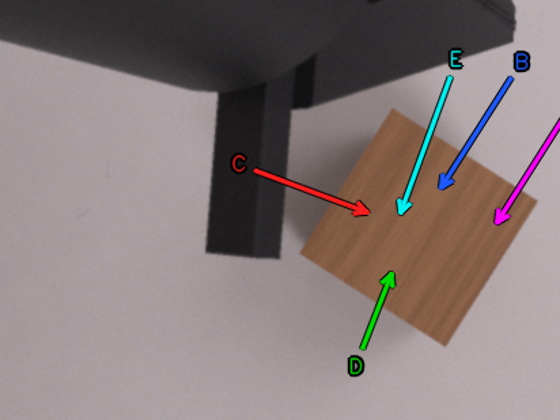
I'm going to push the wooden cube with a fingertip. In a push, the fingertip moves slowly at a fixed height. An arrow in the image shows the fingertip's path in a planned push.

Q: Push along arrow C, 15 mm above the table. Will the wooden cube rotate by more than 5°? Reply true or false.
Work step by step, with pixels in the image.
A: The push goes from [255, 170] to [366, 212].
In the image, it goes mostly right.
The center of mass is at [411, 227].
The push's line passes through the center of mass.
Pushing right, through the center of mass, slides it with almost no turn.
Answer: false
